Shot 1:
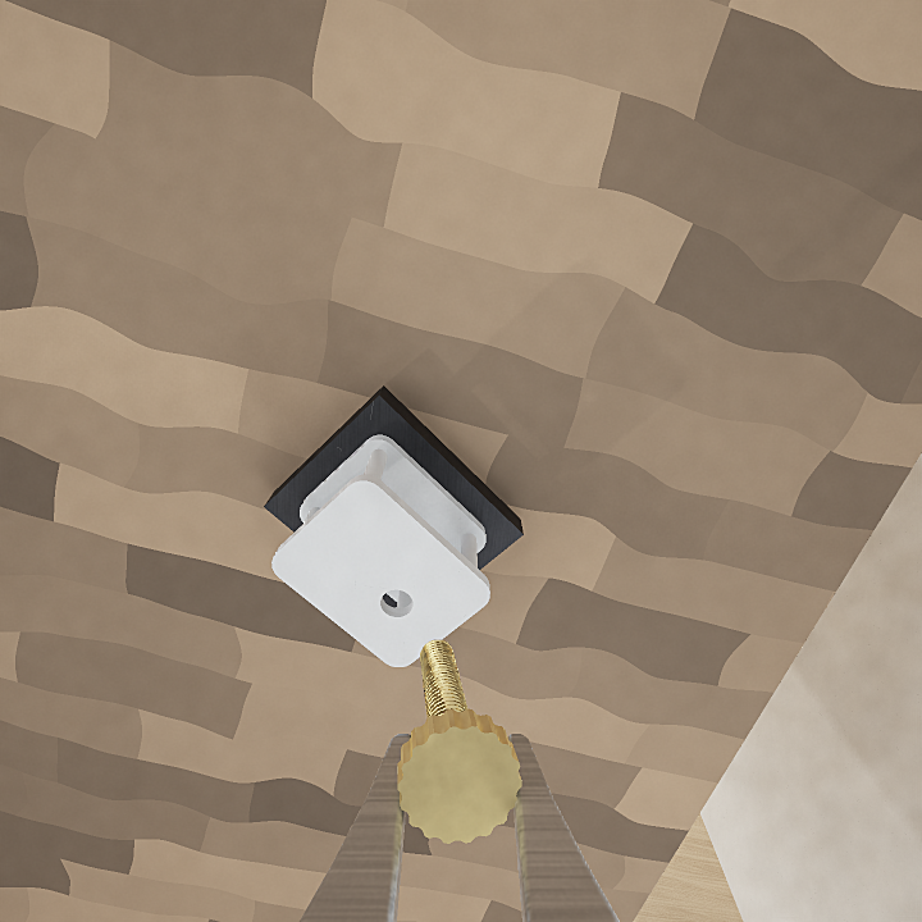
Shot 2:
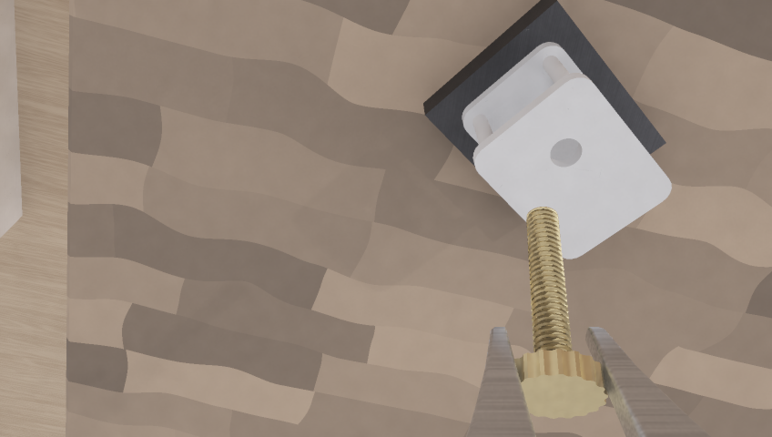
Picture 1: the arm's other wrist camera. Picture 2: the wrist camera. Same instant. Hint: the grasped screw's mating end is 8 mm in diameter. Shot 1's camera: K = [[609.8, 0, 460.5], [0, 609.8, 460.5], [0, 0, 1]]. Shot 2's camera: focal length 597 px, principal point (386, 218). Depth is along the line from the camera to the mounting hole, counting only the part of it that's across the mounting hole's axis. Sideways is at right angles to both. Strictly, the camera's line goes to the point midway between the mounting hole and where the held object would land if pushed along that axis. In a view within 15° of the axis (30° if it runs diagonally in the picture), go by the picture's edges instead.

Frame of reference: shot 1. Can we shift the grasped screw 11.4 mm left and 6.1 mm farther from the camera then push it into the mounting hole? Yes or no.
No. Tilt the grasped screw's rear end 5° left and 17° farther from the camera, pivoting on its leading end. Then make that move, and slide it straight in.
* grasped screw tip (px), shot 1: (436, 655)
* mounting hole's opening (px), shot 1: (396, 603)
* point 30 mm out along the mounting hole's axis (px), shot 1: (383, 681)
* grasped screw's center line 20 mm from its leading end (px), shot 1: (444, 696)
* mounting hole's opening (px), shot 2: (566, 152)
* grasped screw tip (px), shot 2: (542, 216)
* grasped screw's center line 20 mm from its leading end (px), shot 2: (547, 281)
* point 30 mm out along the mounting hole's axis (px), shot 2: (598, 206)
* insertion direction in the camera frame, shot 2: [0.00, -0.53, 0.85]
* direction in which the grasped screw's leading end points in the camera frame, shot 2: [0.11, -0.74, 0.66]
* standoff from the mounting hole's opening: 26.7 mm
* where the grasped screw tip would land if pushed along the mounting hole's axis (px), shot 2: (521, 167)
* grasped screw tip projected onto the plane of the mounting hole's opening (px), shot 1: (440, 589)
